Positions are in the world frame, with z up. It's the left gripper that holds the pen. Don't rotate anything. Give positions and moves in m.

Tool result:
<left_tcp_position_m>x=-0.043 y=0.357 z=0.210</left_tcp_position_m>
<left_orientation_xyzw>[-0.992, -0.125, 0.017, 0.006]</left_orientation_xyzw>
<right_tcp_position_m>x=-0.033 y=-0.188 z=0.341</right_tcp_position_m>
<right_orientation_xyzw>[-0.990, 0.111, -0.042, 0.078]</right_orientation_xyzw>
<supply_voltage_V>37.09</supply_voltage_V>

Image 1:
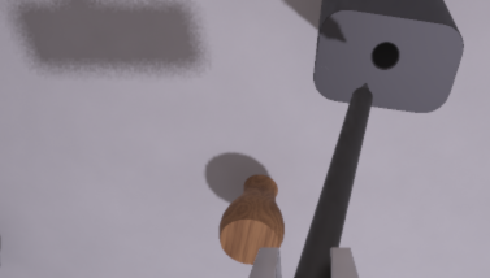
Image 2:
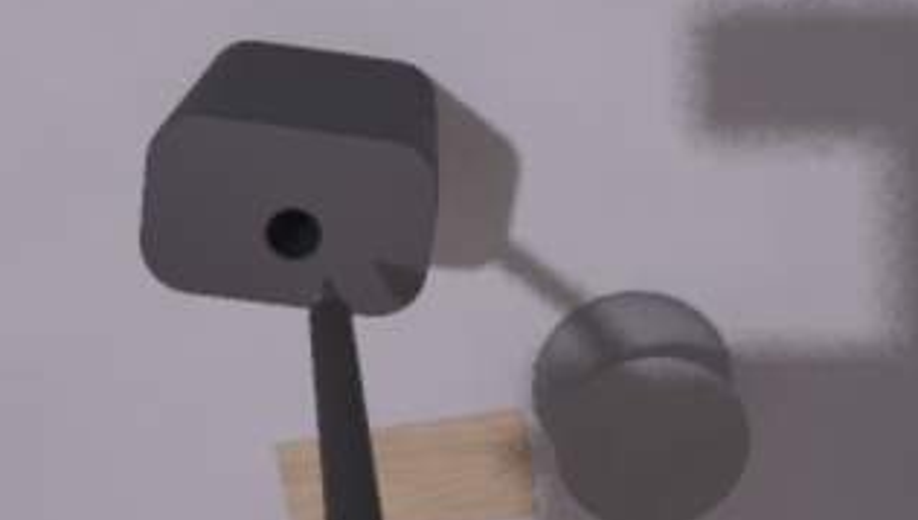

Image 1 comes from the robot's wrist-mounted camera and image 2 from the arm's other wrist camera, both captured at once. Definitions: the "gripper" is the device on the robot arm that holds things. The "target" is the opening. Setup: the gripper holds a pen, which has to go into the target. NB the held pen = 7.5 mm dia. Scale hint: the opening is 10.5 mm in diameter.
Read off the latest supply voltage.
37.09 V
